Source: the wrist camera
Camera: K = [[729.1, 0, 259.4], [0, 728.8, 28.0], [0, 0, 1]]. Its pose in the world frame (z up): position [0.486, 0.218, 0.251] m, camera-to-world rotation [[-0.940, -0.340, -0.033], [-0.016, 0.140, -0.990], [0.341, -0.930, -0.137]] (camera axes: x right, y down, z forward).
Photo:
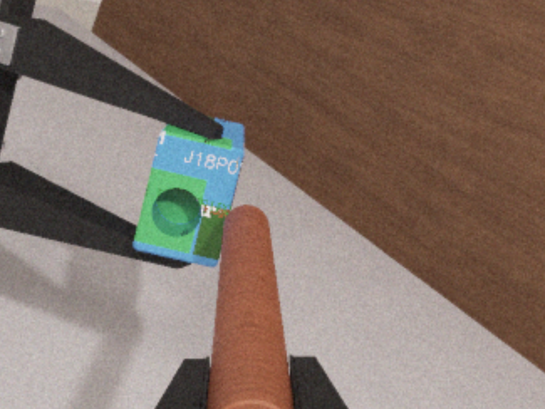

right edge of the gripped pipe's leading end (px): x=269, y=230
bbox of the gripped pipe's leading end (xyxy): [223, 204, 269, 250]
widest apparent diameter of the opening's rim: 50 px
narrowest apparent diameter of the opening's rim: 49 px
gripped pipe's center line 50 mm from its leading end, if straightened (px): x=246, y=281

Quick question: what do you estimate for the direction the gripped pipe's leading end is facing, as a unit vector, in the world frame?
[-0.01, -0.99, -0.14]
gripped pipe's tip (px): x=246, y=227
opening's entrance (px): x=176, y=212

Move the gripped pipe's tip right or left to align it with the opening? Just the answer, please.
left

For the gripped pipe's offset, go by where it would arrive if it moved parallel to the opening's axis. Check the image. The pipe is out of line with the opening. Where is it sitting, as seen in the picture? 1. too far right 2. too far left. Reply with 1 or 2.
1
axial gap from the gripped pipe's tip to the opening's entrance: 10.8 mm
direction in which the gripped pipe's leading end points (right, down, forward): [-0.02, -0.01, 1.00]

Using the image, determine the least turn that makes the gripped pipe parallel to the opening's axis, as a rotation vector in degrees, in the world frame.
[-2, 0, 0]
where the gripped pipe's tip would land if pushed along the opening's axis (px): x=246, y=218

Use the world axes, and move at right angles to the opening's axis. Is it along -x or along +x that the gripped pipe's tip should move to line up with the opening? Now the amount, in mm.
+x, 25.2 mm

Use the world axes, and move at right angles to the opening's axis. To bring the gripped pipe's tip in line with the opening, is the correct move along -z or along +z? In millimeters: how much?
-z, 6.5 mm

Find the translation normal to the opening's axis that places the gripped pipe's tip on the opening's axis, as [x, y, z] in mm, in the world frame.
[25.2, 0.7, -6.5]
